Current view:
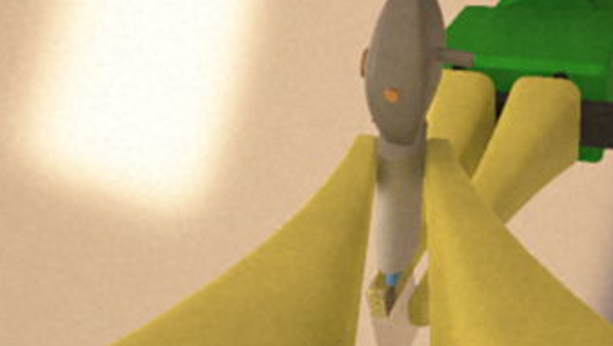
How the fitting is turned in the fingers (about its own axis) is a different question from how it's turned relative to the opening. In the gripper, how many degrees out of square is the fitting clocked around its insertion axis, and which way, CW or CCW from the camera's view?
14° CW

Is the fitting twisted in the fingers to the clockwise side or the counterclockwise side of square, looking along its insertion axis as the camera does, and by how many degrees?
the clockwise side, 14 degrees

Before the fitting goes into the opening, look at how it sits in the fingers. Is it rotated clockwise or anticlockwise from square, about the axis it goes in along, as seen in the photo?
It's rotated clockwise from square.

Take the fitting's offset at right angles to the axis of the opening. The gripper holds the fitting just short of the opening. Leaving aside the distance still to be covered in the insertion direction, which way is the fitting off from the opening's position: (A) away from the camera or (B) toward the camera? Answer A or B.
B

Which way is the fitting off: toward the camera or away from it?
Toward the camera, 1.5 mm.

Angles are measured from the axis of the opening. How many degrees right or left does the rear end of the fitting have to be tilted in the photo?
9° left.

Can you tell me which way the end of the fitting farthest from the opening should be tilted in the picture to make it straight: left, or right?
Left

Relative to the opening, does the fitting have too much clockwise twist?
No.

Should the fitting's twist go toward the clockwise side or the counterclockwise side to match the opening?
clockwise

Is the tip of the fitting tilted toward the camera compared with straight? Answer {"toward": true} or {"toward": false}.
{"toward": false}

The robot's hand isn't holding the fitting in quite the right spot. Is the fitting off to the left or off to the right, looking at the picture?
It's off to the right.

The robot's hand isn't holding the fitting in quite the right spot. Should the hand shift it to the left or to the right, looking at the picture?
It should shift it to the left.

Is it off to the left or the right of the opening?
right
